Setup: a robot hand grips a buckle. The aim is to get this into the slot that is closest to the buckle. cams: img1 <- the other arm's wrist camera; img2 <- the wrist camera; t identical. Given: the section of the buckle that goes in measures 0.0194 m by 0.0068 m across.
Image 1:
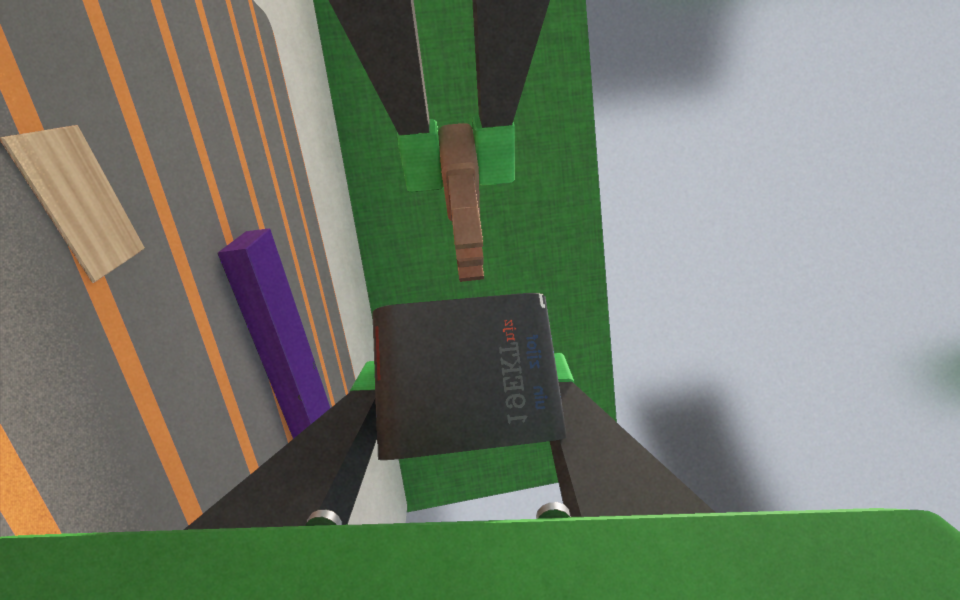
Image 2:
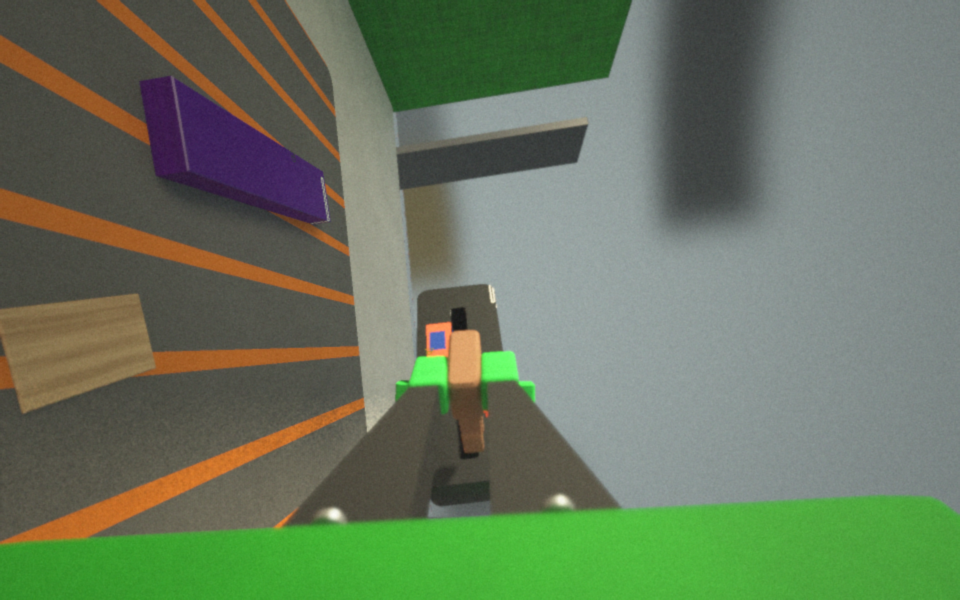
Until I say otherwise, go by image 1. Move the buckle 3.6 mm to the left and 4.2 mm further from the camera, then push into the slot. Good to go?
No. Tilt the buckle's back end 13° nearer to the camera, pivoting on its tip. Roll it 3° anticlockwise, as seen from its back end. Then make that move, and push it straight in.

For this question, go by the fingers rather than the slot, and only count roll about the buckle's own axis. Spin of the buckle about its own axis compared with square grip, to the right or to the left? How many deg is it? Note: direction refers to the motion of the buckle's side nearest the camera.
0°
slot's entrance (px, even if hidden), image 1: (462, 317)
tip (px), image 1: (470, 263)
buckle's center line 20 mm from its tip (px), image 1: (463, 203)
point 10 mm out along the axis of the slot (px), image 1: (458, 281)
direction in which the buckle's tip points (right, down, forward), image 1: [0.11, 0.88, -0.46]
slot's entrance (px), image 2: (467, 432)
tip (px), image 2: (474, 430)
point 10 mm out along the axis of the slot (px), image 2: (464, 422)
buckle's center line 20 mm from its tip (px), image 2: (469, 395)
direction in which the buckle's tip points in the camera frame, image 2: [0.07, 0.78, 0.62]
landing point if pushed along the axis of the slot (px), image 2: (476, 442)
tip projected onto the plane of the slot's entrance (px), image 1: (475, 312)
